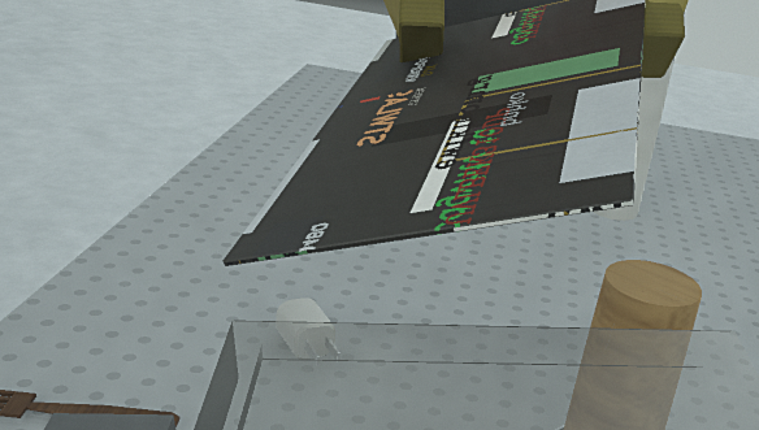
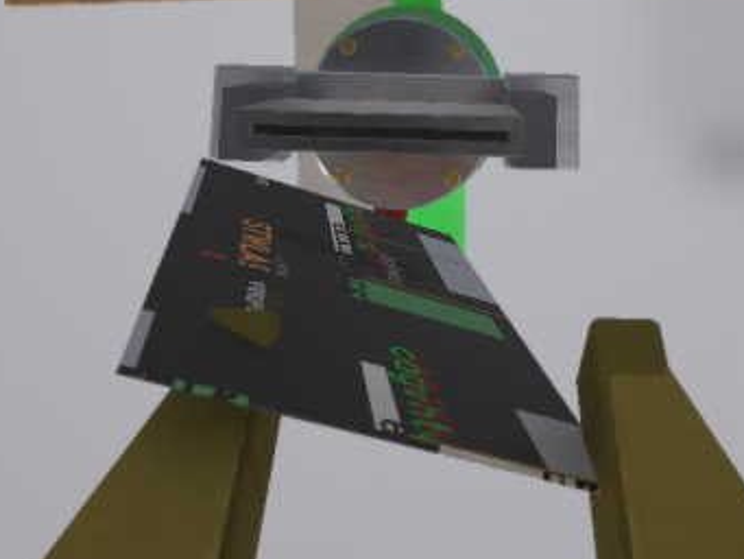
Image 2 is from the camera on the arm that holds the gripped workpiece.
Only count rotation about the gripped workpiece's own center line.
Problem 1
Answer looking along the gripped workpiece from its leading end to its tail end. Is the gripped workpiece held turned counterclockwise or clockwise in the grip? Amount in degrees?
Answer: Counterclockwise, 19°
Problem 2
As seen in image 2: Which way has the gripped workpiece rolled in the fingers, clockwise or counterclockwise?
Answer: Clockwise
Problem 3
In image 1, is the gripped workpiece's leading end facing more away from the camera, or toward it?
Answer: Toward
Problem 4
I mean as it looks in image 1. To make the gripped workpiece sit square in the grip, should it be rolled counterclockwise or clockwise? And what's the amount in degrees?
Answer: Clockwise, 19°
